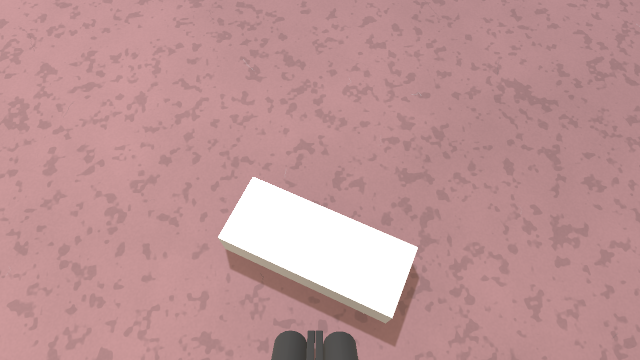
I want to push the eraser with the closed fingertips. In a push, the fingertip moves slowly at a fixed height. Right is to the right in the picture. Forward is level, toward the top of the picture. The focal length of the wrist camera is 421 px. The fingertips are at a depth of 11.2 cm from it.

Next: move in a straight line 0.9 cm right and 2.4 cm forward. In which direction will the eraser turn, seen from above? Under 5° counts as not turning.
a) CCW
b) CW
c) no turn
a

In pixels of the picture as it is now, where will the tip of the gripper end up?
(345, 259)

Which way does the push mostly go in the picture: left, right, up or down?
up

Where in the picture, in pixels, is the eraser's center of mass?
(317, 248)
